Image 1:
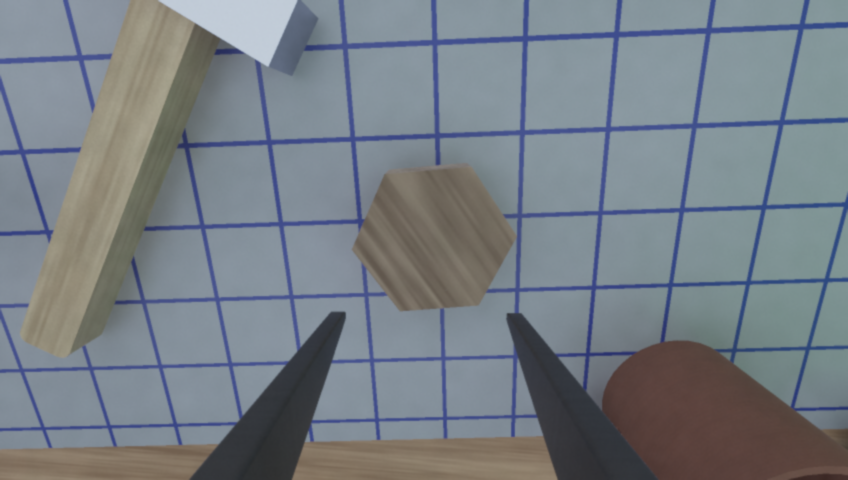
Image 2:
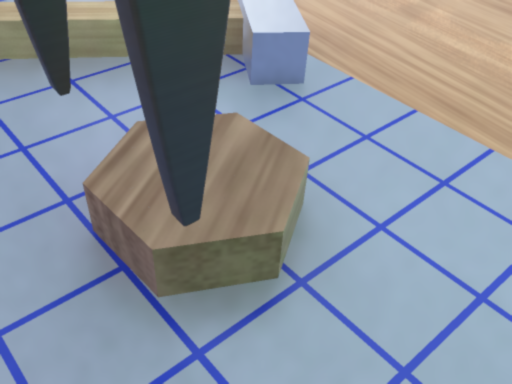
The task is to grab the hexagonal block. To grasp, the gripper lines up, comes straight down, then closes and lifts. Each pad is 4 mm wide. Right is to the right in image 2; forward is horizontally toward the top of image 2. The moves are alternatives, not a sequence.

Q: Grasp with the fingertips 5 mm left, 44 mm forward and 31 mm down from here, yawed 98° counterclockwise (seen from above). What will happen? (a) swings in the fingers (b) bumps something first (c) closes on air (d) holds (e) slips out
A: e

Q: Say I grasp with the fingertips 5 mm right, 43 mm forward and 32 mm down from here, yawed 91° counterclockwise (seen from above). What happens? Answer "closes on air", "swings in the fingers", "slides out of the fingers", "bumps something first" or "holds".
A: slides out of the fingers
